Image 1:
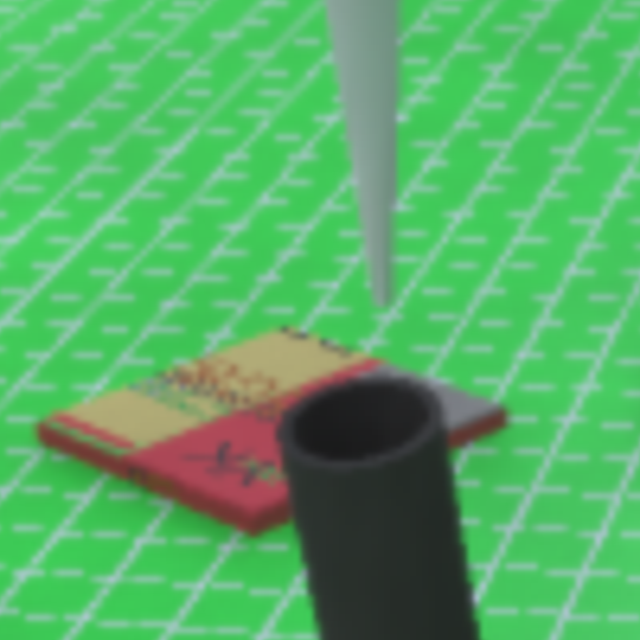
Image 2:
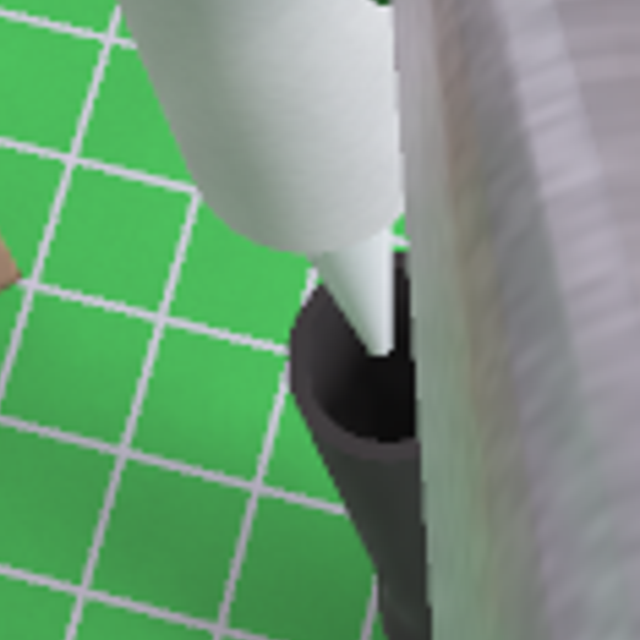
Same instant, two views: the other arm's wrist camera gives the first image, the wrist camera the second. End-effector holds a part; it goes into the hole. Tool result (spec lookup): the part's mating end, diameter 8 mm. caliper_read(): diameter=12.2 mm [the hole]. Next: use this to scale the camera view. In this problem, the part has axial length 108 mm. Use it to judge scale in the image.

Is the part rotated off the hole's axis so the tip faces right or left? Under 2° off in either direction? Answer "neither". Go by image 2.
neither
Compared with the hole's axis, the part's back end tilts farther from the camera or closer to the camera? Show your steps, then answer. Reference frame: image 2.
If it were straight, the part would be seen about 24° from end-on
It's seen about 18° from end-on
Its back end leans 24 - 18 = 6° closer to the camera, so its tip points farther from the camera
Answer: Closer
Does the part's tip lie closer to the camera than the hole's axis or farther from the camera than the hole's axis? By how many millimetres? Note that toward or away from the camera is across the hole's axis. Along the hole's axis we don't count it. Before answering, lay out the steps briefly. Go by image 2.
Image 2: tip at (379, 343), hole at (392, 353)
Image 1: tip at (382, 302), hole at (359, 421)
Let g be the gap along the axis, d the offset away from image 2's camera, and s the offset to the right in image 2
s ≈ -0.5 mm
In image 2 it looks 0.9 mm out along the axis: 0.4 g + 0.92 d = 0.9
In image 1 it looks 9.4 mm out along the axis: 0.85 g - 0.14 d + 0.51 s = 9.4
Solving: g = 10.8 mm, d = -3.7 mm
Answer: 3.7 mm closer
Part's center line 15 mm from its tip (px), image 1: (371, 134)
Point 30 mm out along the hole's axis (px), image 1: (300, 104)
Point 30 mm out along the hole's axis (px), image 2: (315, 158)
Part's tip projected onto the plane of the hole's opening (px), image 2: (405, 406)
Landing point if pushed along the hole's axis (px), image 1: (401, 410)
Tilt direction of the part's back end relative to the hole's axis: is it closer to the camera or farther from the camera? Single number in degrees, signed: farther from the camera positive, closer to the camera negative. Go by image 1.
+3
